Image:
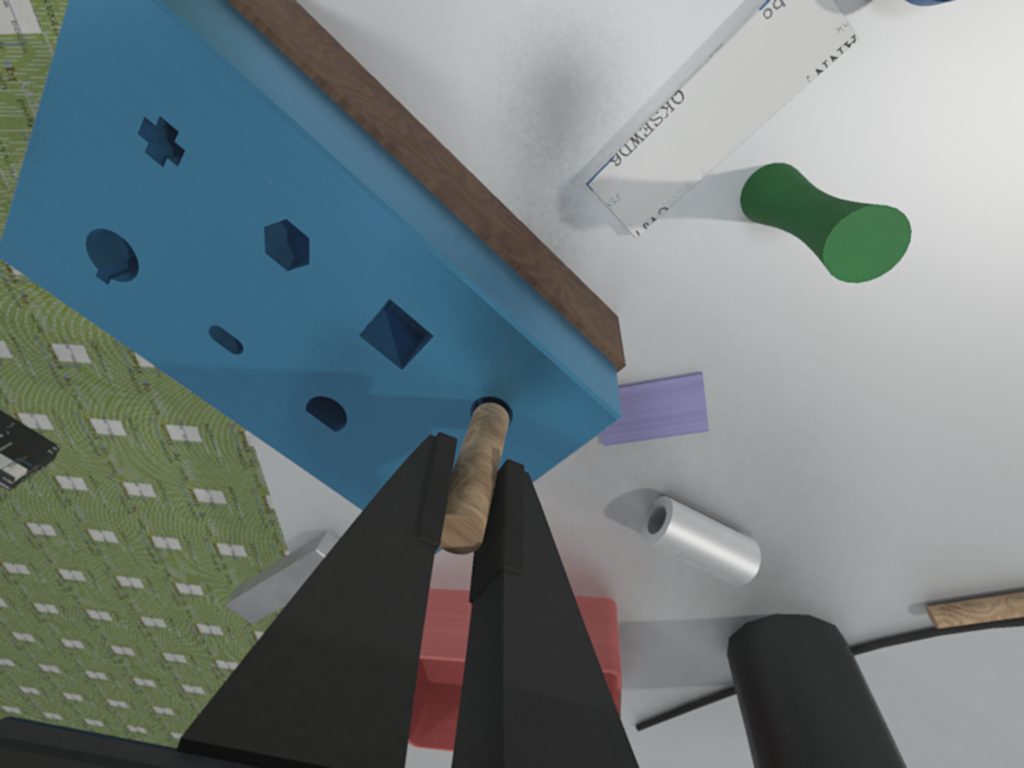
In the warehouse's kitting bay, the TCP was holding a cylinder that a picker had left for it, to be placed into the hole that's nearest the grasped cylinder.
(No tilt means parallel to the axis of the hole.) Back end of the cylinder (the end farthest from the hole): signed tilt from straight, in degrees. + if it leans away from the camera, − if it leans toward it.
-5°
